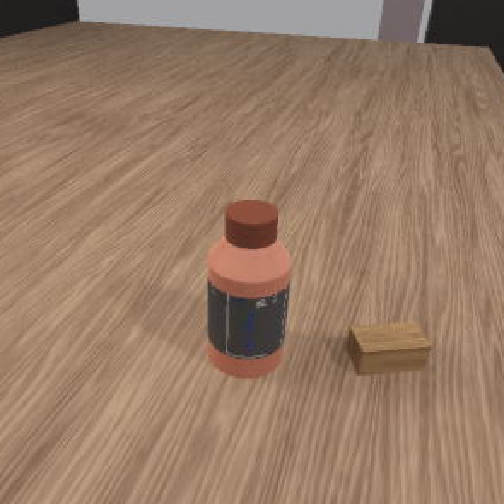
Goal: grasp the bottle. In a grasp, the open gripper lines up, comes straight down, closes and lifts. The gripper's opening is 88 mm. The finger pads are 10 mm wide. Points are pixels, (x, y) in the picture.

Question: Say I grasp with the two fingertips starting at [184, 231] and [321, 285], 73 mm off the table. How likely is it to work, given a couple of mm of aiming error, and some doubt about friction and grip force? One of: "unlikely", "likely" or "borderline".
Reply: likely
